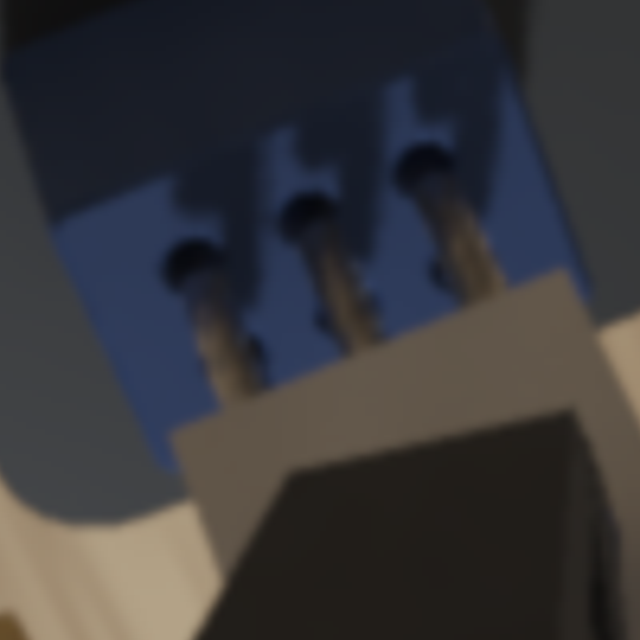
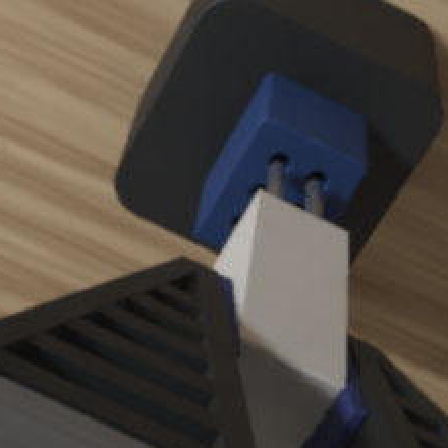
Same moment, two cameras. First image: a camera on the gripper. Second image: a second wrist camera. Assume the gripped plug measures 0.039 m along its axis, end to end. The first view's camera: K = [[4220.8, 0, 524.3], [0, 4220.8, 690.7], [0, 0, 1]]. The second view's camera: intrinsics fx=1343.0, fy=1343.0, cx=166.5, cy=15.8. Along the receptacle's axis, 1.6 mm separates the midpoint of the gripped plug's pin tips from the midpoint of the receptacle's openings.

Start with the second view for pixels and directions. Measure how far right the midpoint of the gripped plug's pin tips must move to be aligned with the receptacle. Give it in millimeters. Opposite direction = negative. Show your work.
Leading end at x=277, y=209, receptacle at x=279, y=203
Gap along the axis ≈ 1.6 mm
Pushed straight in, it lands at x=277, y=203
Its miss has a component of 1.7 px left
Scale that way ≈ 8.15 px/mm
Offset = 1.7 / 8.15 = 0.2 mm
Answer: 0.2
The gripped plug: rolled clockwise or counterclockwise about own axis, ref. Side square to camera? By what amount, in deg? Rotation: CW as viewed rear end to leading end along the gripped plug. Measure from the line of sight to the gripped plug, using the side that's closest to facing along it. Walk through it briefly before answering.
Across its leading end, its midline runs from x=253, y=198 to x=300, y=221
Square to the camera, that would run from x=250, y=206 to x=303, y=213
So it's rolled about 22° clockwise
Answer: Clockwise, 22°
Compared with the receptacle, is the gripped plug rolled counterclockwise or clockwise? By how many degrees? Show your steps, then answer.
Across its leading end, its midline runs from x=253, y=198 to x=300, y=221
Matched to the receptacle, that would run from x=253, y=198 to x=300, y=221
So it's rolled about 0°
Answer: 0°
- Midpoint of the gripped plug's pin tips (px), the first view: x=340, y=289
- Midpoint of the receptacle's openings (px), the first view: x=329, y=264
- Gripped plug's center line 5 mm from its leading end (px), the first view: x=369, y=358
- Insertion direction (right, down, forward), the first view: [-0.26, -0.62, 0.74]
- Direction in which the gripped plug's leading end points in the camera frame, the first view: [-0.26, -0.62, 0.74]
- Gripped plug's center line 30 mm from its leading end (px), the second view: x=259, y=365
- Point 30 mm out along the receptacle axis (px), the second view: x=263, y=355
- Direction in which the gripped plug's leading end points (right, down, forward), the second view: [0.13, -0.40, 0.91]
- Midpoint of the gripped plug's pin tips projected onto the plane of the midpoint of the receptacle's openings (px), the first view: x=331, y=267
